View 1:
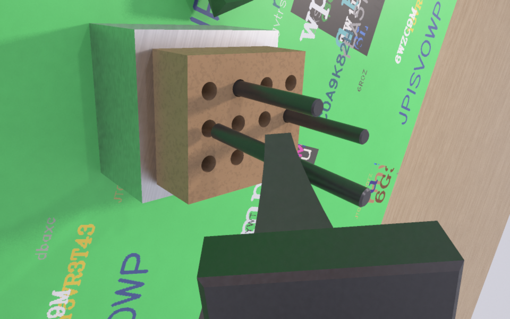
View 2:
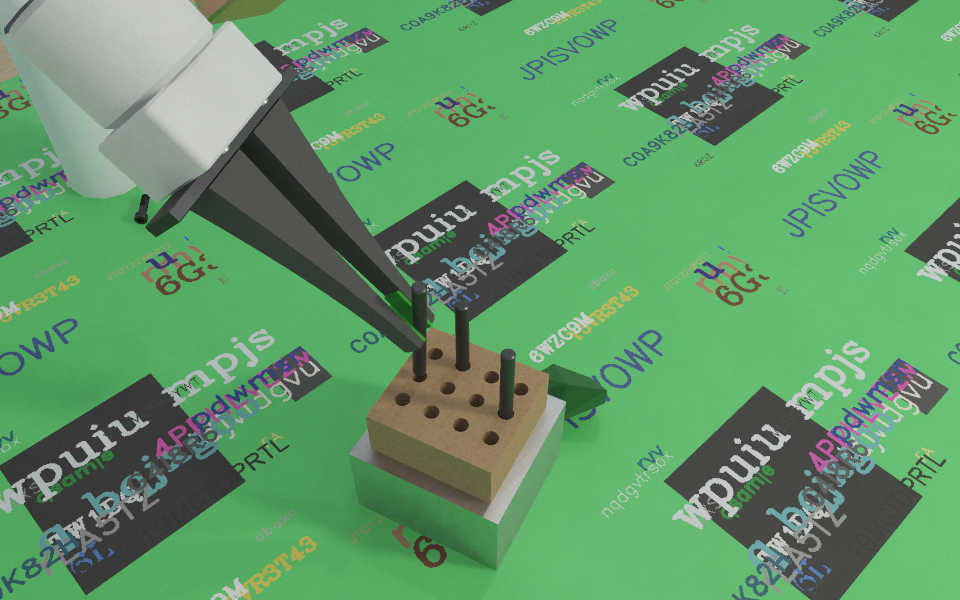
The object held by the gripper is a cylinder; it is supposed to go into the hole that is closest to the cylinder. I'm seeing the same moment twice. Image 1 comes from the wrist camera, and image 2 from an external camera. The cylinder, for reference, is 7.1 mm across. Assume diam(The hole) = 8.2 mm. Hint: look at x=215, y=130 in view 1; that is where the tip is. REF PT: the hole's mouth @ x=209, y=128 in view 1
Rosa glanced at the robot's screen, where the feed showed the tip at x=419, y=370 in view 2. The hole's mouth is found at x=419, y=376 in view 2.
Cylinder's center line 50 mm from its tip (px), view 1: x=306, y=171
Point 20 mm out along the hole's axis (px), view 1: x=236, y=139
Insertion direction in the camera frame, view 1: [-0.65, -0.28, 0.70]
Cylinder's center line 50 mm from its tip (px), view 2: x=419, y=317
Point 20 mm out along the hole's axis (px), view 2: x=417, y=352
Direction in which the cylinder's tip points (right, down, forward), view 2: [-0.05, 0.56, 0.82]
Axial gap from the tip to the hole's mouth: 5 mm
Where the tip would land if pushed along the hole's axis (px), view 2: x=419, y=376
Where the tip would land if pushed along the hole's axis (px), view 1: x=209, y=128
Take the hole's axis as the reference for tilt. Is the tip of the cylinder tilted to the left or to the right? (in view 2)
The tip is tilted to the left.
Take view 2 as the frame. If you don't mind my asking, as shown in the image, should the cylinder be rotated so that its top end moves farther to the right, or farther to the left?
Its top end should move 2° farther to the left.
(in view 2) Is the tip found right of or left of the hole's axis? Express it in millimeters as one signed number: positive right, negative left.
0
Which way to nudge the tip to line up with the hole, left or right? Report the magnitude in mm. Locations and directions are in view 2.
0 mm
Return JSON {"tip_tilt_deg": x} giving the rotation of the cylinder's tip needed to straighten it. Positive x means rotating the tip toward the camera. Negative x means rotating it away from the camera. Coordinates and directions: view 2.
{"tip_tilt_deg": 8}
